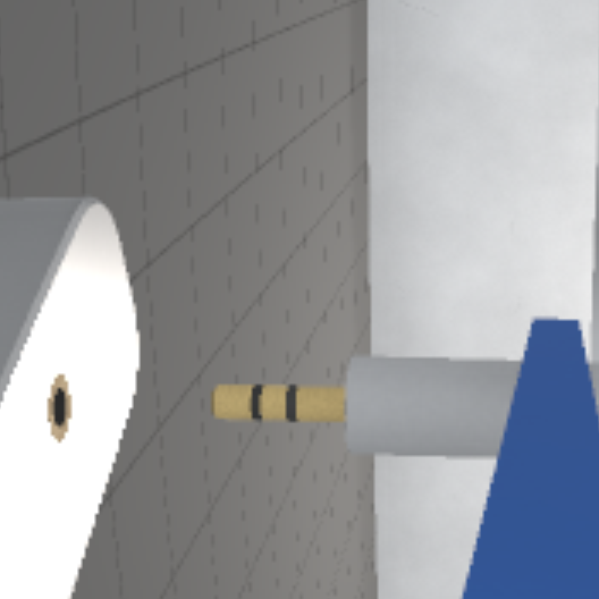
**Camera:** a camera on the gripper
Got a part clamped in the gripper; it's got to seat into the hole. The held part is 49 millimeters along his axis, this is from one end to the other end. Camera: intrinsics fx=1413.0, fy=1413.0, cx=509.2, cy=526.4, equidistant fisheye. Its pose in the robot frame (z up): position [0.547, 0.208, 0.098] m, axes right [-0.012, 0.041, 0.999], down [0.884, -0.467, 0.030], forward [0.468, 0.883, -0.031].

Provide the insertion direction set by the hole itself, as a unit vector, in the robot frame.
[0.00, 0.00, -1.00]
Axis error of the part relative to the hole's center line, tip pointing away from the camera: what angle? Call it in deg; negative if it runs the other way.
+0.2
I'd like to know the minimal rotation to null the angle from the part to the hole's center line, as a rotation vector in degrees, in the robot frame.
[0, 0, 0]
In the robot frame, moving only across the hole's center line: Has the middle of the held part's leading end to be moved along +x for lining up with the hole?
Yes
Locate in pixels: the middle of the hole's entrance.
[59, 407]
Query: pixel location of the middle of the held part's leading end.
[213, 401]
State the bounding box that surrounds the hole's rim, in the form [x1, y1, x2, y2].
[52, 388, 66, 427]
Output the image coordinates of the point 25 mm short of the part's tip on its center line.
[464, 408]
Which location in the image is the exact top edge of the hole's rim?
[60, 387]
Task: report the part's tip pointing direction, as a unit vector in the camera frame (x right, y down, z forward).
[-1.00, -0.04, 0.03]
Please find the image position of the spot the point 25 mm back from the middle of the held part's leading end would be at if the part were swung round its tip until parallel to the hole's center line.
[464, 406]
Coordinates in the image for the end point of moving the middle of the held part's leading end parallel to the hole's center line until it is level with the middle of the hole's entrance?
[57, 399]
